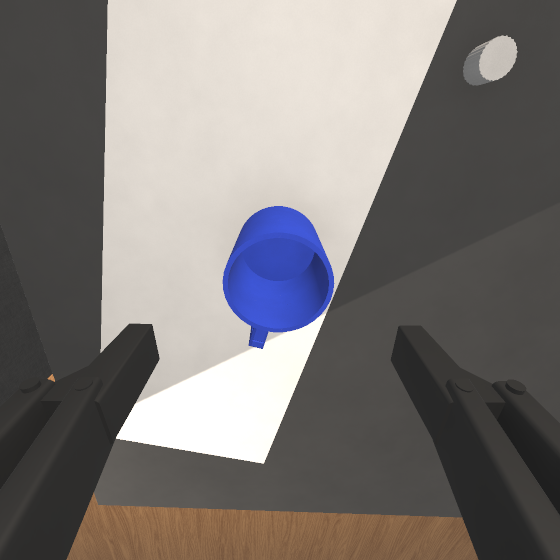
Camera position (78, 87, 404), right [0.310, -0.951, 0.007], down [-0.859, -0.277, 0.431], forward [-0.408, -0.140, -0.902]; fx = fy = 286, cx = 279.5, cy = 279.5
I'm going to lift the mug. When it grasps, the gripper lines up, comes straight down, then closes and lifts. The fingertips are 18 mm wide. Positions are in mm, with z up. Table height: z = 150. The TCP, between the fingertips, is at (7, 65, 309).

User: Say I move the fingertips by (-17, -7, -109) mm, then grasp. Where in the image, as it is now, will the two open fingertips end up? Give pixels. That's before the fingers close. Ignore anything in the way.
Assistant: (216, 274) and (341, 275)

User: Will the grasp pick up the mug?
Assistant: Yes
